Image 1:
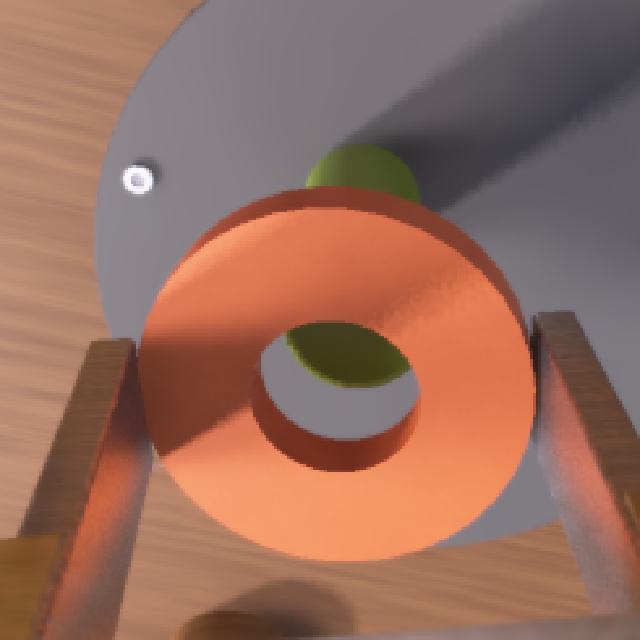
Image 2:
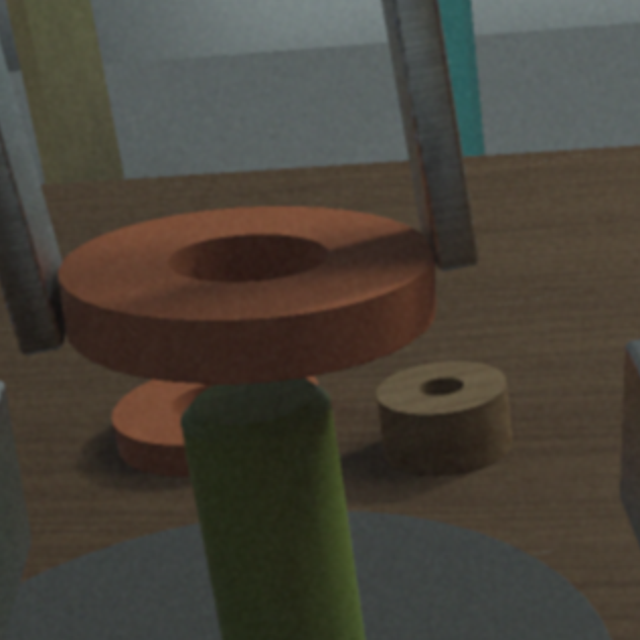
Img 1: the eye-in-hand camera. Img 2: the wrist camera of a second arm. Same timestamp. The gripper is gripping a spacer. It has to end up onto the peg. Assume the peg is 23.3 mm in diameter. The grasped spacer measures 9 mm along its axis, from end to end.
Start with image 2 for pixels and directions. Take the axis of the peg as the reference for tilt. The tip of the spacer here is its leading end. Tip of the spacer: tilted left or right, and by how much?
Left by 5°
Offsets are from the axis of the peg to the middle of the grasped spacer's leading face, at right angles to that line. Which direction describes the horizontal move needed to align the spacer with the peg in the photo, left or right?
Left
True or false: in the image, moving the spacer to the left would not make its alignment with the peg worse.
True
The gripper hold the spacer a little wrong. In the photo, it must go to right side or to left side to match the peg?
Left side
